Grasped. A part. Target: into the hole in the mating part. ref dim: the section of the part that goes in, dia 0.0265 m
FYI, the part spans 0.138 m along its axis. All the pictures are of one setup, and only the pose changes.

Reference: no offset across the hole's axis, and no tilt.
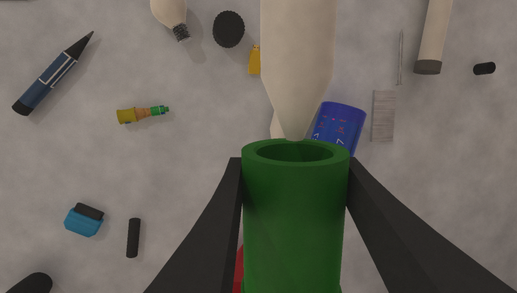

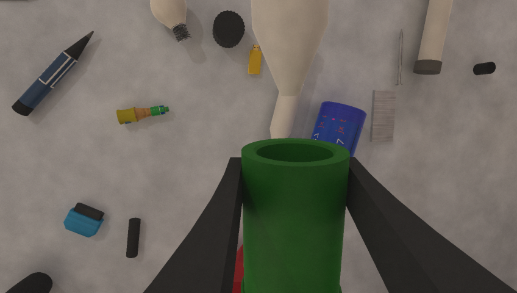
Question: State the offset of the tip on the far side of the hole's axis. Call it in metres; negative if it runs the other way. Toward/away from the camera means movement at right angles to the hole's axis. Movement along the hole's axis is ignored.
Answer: -0.0006
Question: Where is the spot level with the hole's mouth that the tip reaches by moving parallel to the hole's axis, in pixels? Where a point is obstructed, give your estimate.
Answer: (288, 149)
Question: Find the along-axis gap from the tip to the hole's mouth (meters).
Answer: 0.0212 m

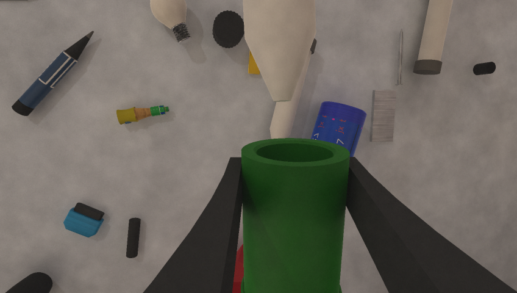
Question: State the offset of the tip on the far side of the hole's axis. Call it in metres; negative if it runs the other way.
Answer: 0.0004
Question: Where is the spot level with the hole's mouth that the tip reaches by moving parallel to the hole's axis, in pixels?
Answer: (281, 149)
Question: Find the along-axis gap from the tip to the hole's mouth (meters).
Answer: 0.0189 m

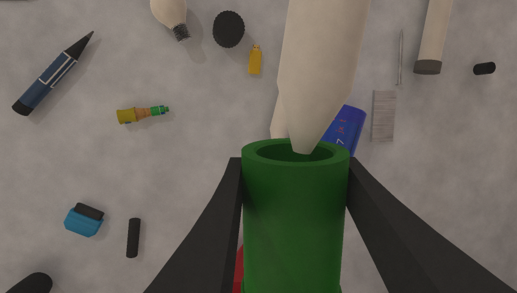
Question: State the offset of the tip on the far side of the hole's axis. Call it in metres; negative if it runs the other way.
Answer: -0.0058
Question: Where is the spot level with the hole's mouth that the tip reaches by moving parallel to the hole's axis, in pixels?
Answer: (301, 153)
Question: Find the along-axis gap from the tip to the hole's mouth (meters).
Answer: 0.0007 m

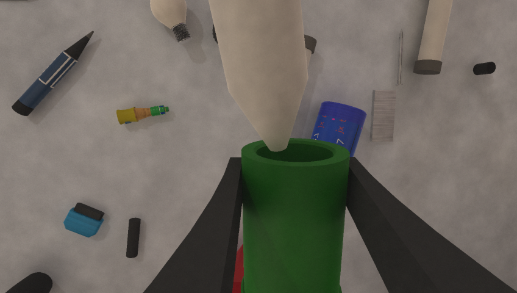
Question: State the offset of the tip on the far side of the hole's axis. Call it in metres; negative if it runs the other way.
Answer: -0.0079
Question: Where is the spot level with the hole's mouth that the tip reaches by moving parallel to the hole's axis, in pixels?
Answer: (278, 154)
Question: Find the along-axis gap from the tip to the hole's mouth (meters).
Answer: 0.0028 m

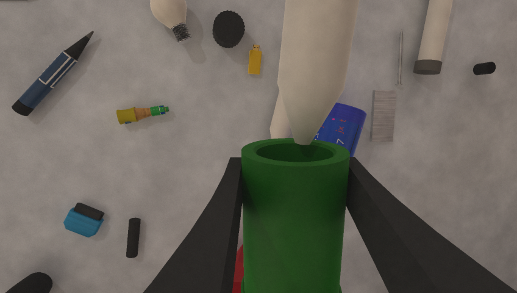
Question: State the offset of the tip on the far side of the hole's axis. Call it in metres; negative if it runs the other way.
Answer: 0.0100
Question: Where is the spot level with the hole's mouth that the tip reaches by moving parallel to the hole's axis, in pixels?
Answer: (302, 143)
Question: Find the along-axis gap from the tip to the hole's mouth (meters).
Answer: 0.0005 m

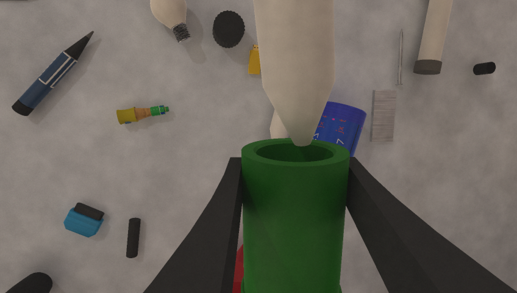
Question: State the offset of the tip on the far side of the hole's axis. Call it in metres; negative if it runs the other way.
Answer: 0.0023
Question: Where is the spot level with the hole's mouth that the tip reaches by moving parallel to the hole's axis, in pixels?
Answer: (302, 148)
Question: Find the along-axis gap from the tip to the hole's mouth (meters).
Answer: 0.0021 m

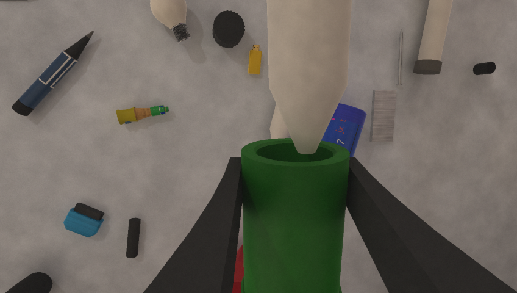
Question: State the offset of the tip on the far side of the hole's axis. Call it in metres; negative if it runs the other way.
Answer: -0.0064
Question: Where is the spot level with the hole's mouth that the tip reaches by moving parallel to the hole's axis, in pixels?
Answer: (306, 154)
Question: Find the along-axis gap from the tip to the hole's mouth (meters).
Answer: 0.0011 m
